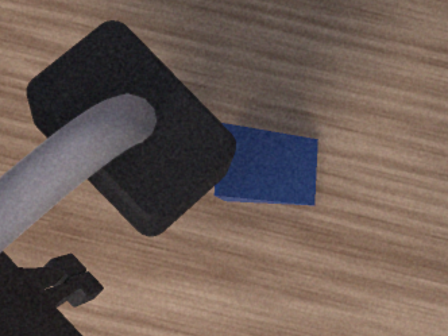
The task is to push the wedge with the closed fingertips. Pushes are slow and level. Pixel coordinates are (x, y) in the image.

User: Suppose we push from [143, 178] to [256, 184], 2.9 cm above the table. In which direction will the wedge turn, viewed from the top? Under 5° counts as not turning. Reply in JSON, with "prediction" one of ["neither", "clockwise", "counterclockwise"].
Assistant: {"prediction": "counterclockwise"}
